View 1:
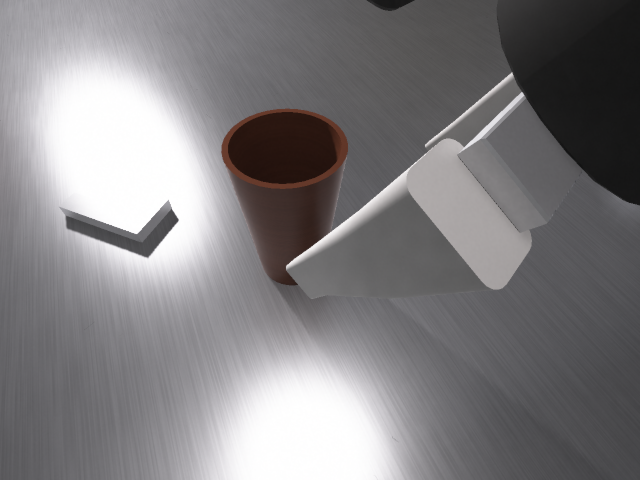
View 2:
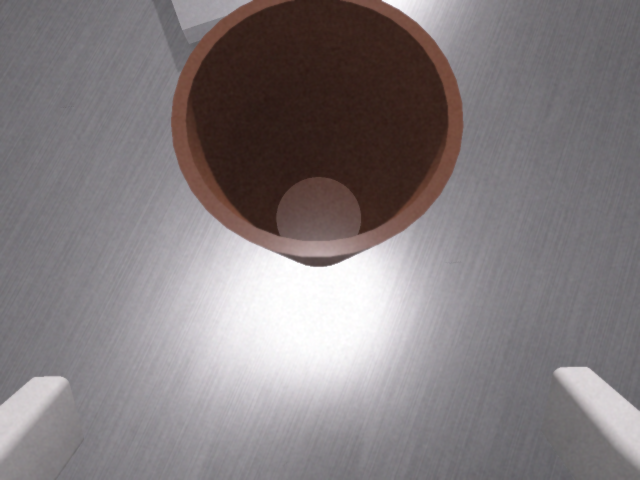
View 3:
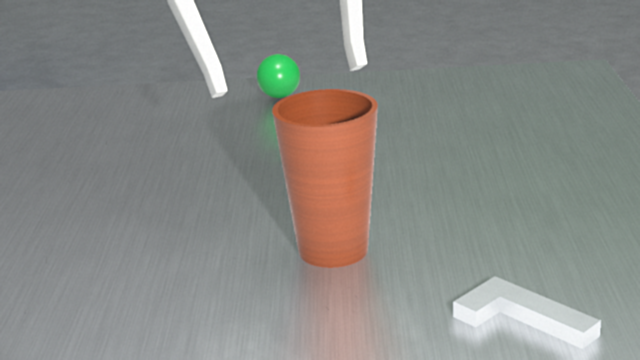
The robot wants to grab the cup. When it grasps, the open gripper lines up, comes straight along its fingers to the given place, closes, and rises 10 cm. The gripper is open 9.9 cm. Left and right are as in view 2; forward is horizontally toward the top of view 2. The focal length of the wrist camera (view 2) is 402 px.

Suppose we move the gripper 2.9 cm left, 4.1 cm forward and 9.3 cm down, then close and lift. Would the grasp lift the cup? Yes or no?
No

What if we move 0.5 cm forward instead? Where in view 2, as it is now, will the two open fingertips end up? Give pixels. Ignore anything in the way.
(79, 387) and (544, 379)

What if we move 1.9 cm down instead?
(121, 393) and (504, 386)

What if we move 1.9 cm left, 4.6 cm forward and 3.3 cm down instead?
(96, 231) and (412, 225)
